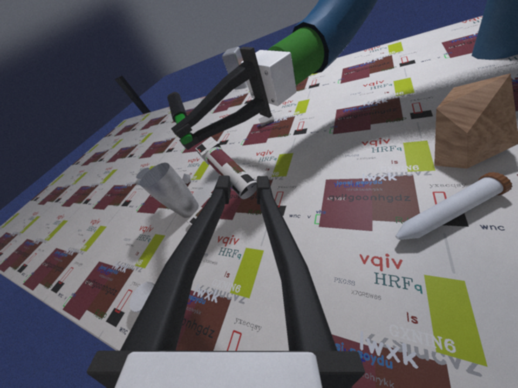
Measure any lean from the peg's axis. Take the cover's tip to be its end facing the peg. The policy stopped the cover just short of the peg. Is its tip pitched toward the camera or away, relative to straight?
Its tip is pitched toward the camera.

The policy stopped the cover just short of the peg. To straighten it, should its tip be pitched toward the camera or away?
Its tip should be pitched away from the camera.

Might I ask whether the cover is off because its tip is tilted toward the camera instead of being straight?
Yes

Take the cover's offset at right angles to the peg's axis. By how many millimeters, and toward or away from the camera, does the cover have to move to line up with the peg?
6 mm away from the camera.

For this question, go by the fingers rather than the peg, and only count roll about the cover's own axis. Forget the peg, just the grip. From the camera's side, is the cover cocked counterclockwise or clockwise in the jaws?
counterclockwise

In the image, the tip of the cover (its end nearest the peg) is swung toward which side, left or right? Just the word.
left

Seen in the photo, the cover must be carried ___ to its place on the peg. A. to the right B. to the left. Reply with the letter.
B
